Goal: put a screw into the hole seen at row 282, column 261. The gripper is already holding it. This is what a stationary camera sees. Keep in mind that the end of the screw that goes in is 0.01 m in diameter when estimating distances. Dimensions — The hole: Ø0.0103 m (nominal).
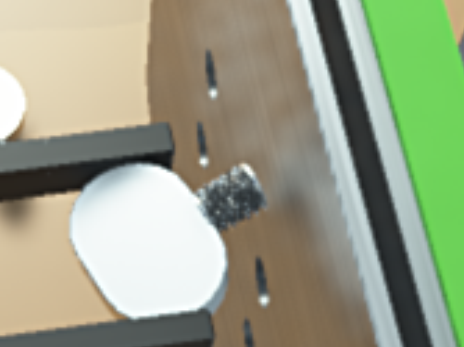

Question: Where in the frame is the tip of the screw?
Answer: (254, 186)
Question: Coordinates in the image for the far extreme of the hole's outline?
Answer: (256, 282)
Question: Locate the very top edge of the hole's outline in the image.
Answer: (258, 255)
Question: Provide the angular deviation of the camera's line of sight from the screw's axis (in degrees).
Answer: 77.9 deg
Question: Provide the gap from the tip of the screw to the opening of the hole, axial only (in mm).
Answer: 2 mm
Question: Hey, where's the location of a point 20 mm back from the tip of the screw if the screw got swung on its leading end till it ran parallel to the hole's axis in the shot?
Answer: (148, 203)
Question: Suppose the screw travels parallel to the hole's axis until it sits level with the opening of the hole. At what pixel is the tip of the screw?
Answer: (267, 183)
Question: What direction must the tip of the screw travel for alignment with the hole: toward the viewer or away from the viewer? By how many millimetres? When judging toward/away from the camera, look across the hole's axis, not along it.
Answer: Unclear from this view: probably between 16 mm away and 28 mm away. I'd look again from closer, or from another side.
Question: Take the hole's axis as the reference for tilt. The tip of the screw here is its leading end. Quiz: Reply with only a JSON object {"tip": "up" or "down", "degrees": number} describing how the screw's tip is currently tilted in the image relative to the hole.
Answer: {"tip": "up", "degrees": 21.1}
